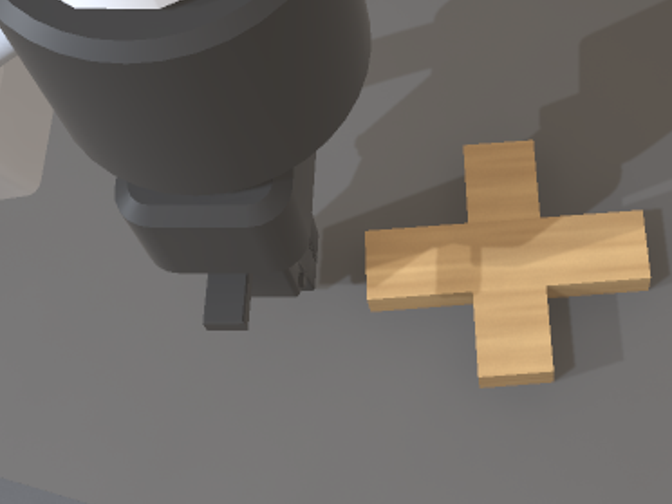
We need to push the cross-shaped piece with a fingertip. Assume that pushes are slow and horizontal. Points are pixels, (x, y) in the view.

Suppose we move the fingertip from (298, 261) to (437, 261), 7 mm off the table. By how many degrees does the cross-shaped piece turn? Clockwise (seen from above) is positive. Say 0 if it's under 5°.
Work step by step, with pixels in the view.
In the view, it goes mostly right.
The center of mass is at (507, 260).
The push's line passes through the center of mass.
Pushing right, through the center of mass, slides it with almost no turn.
Answer: 0
